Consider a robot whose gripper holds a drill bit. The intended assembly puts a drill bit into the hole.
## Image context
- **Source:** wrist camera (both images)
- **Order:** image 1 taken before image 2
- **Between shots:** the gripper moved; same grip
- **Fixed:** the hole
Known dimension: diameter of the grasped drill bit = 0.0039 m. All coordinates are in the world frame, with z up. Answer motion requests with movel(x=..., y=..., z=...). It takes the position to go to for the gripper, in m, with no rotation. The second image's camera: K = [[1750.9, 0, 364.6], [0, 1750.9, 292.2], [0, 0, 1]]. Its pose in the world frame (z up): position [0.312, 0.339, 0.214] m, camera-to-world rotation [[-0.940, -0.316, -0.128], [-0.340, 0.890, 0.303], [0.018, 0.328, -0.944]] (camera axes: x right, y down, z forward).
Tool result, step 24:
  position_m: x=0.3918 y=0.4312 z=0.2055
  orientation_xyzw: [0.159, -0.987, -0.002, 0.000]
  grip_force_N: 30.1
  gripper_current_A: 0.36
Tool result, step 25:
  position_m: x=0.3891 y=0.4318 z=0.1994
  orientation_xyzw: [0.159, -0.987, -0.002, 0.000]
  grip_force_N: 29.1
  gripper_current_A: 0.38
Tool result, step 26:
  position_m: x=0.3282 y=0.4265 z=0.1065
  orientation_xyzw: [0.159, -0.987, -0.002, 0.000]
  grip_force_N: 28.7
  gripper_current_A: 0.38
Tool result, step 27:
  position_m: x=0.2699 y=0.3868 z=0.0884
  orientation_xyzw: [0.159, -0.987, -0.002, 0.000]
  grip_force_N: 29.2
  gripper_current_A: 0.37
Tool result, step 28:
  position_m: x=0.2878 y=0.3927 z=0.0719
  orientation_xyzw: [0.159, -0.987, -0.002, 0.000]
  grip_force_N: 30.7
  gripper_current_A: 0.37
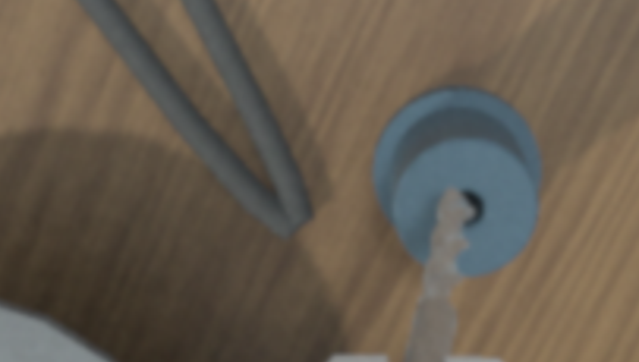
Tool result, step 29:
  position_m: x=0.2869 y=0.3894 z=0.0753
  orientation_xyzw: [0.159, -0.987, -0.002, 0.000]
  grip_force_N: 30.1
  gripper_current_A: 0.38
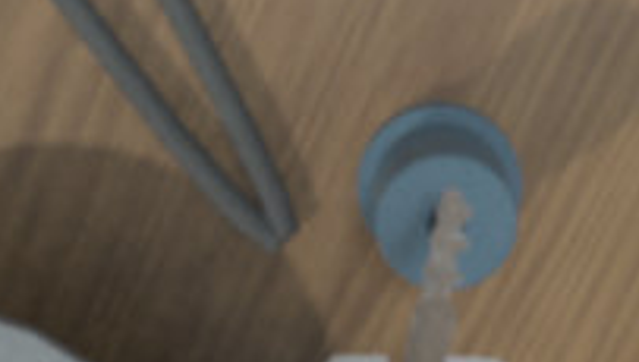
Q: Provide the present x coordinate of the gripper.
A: 0.2869
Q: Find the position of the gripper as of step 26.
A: x=0.3282 y=0.4265 z=0.1065
